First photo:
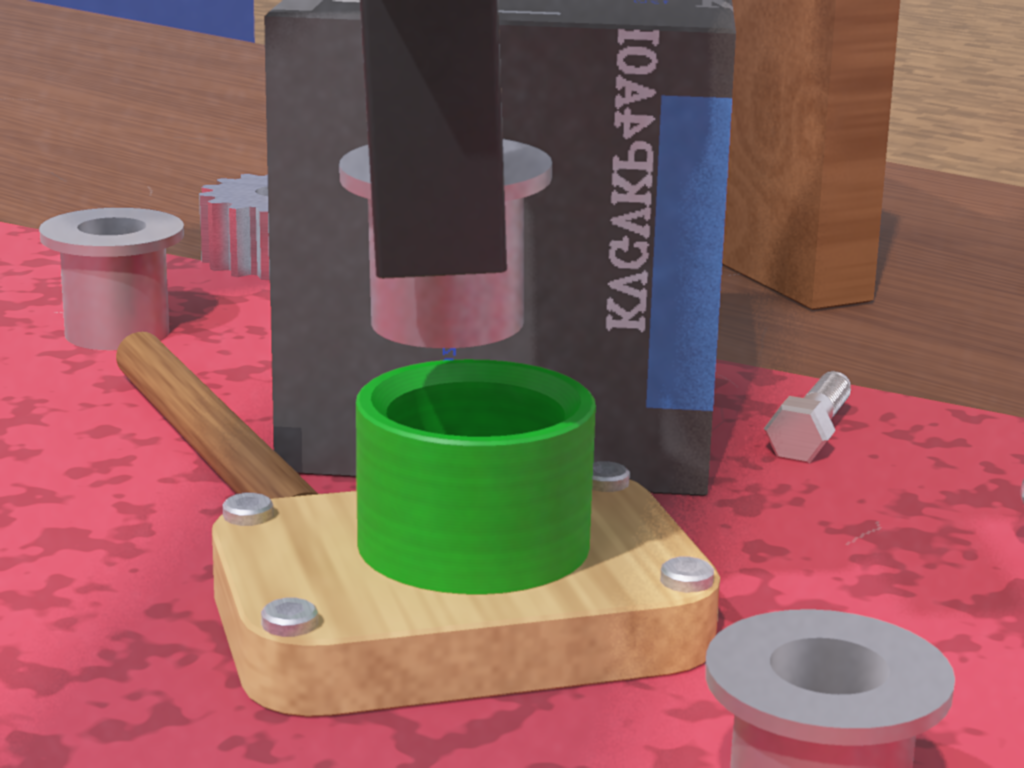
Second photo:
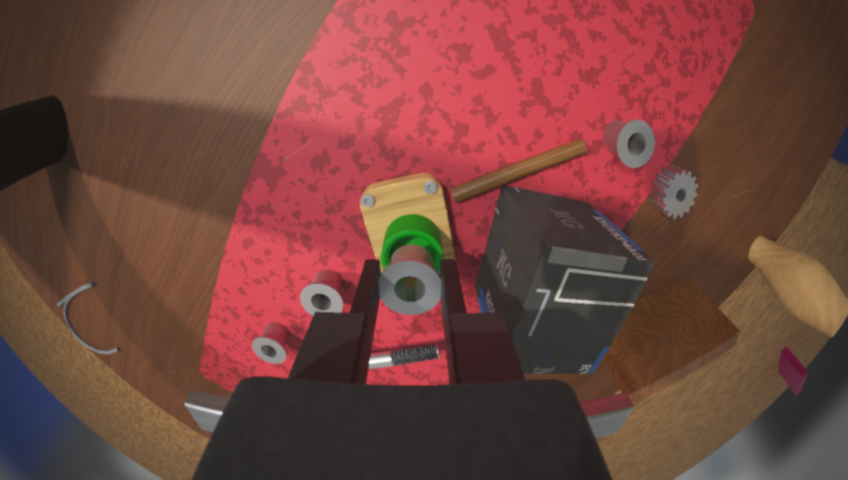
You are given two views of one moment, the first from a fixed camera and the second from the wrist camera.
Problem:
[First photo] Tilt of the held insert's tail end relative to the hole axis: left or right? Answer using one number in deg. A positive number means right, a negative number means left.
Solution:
-1
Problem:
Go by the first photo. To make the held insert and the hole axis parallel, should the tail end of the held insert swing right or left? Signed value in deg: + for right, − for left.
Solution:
1
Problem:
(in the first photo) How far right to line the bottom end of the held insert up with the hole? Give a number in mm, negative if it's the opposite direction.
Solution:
4
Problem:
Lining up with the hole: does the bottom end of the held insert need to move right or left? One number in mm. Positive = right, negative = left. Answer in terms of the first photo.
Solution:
4
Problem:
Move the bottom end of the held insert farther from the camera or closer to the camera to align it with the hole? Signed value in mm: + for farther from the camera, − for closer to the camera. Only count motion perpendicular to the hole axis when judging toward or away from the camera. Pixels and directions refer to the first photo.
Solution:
0
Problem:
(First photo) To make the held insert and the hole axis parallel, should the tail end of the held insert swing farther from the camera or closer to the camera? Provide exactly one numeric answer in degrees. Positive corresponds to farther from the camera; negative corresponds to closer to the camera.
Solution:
1
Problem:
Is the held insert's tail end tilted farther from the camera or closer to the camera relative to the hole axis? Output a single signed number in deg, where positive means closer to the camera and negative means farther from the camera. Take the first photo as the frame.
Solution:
1
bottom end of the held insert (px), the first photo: (447, 321)
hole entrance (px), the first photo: (476, 398)
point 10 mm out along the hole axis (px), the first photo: (477, 325)
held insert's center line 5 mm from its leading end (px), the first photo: (447, 284)
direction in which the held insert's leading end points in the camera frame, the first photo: [0.00, 0.93, 0.37]
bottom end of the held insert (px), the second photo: (411, 263)
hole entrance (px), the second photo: (412, 259)
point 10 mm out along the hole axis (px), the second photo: (411, 270)
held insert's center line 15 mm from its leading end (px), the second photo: (410, 281)
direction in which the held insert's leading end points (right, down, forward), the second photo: [0.01, -0.43, 0.90]
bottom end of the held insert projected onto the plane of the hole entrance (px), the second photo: (412, 252)
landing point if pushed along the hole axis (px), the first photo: (446, 397)
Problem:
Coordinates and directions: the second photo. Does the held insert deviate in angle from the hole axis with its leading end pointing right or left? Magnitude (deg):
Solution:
1° right
